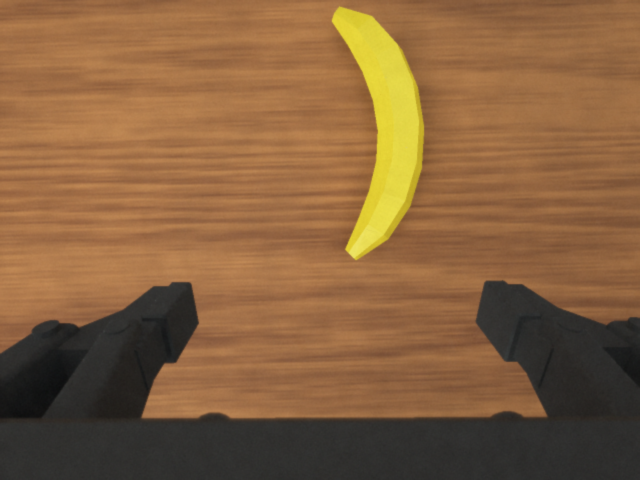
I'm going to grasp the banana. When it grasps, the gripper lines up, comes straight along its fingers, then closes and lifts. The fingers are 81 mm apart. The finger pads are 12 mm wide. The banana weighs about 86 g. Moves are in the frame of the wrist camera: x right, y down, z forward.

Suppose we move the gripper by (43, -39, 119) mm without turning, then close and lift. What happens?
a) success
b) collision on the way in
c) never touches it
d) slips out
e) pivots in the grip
d

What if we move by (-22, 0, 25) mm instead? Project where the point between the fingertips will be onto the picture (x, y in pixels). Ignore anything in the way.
(274, 288)

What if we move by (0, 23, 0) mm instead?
(337, 382)
